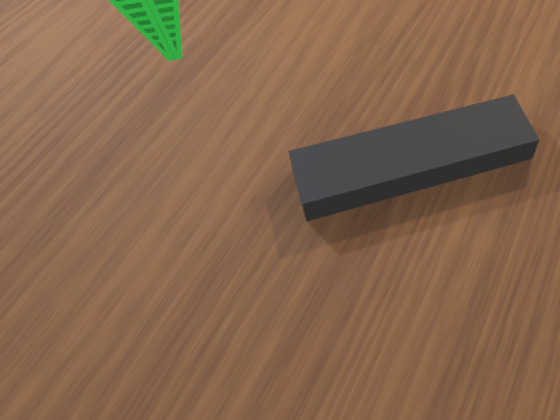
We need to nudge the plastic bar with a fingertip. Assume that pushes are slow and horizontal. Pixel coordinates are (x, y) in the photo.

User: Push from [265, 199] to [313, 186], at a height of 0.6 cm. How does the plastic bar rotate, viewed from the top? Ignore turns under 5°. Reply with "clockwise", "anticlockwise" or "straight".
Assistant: straight
